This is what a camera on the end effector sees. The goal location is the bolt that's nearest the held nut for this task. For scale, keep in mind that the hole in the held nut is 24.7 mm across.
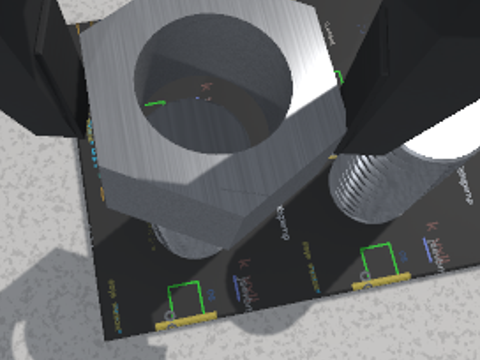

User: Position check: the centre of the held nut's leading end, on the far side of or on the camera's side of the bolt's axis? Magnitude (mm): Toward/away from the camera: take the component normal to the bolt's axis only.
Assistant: 1 mm to the far side
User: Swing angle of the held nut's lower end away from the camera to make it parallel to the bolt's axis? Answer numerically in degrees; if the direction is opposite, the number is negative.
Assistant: +3
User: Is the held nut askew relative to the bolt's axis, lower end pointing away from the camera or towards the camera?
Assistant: towards
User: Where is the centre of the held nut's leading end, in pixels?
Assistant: (203, 134)
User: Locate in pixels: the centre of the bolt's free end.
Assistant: (191, 151)
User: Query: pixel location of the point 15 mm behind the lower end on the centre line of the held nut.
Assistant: (210, 96)
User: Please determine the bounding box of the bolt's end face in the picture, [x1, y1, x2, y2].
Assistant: [135, 99, 248, 206]
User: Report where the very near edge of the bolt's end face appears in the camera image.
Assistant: (193, 206)
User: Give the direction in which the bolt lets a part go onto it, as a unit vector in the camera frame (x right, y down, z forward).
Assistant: [-0.02, 0.32, 0.95]
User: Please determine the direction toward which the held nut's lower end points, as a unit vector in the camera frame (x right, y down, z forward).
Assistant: [-0.10, 0.37, 0.92]
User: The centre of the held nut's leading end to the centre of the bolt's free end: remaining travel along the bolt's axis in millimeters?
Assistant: 5 mm
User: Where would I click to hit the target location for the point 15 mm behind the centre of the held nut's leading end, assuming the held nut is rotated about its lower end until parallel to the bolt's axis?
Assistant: (203, 101)
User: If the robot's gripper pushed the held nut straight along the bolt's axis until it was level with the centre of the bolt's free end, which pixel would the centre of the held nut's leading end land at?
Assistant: (203, 144)
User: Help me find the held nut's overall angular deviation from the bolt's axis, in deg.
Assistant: 6
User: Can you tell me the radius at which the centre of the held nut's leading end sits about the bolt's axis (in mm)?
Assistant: 3
